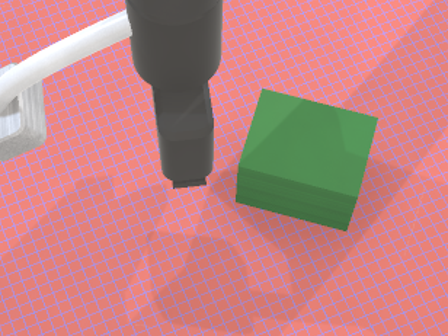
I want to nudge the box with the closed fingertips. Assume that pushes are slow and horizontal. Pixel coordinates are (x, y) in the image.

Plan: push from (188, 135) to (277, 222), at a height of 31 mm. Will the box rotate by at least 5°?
Yes.
